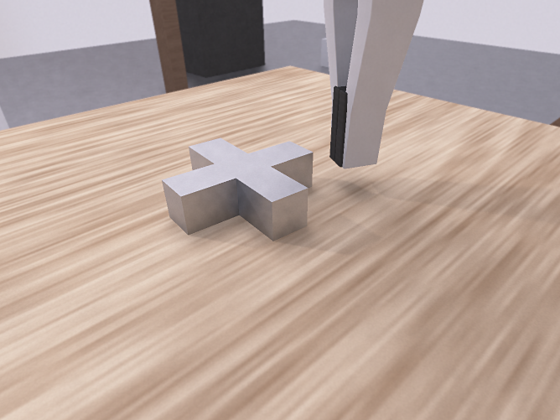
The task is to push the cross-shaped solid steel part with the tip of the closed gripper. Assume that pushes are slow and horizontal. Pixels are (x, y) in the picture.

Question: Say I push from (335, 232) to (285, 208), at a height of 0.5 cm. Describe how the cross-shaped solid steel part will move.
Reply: It slides along with almost no turn.
